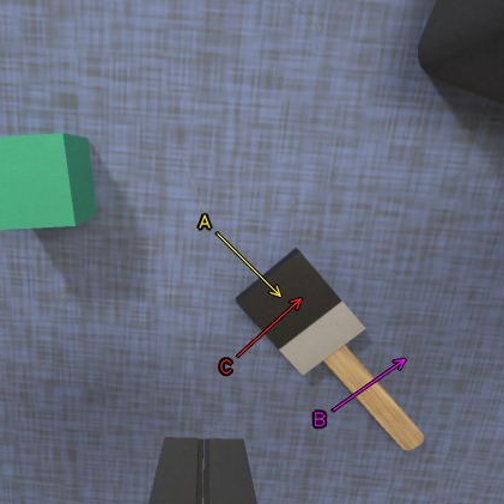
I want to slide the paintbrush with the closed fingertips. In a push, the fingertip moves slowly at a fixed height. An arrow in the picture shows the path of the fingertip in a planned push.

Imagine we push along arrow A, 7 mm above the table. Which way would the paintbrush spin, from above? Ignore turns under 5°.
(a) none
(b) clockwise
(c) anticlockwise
a
